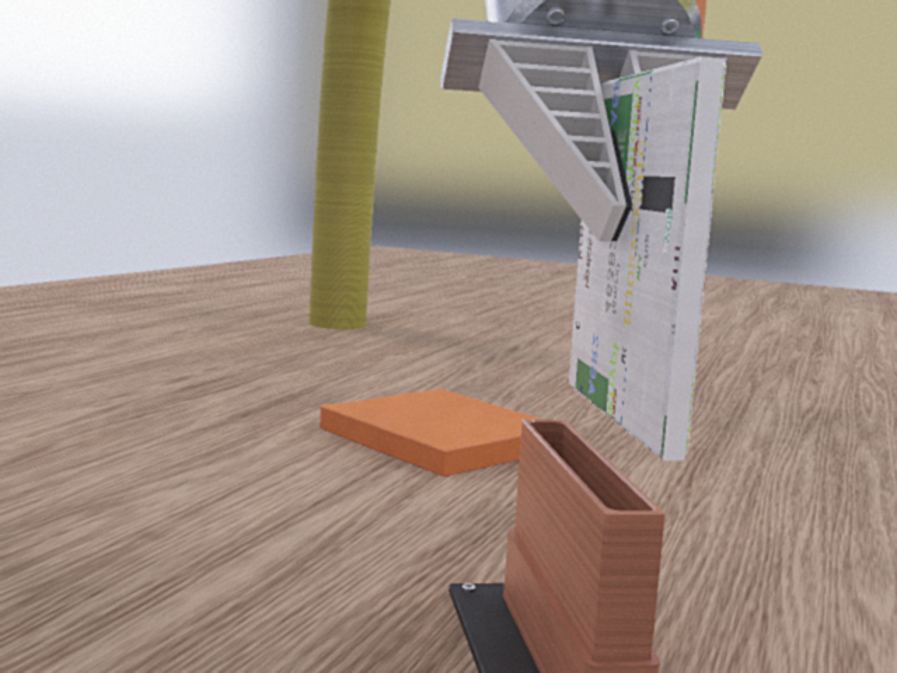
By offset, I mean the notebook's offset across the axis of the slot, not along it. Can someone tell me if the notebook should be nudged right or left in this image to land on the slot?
It should be nudged left.
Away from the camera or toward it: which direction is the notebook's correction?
Toward the camera.
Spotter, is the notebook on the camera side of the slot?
No
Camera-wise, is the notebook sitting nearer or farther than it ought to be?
farther
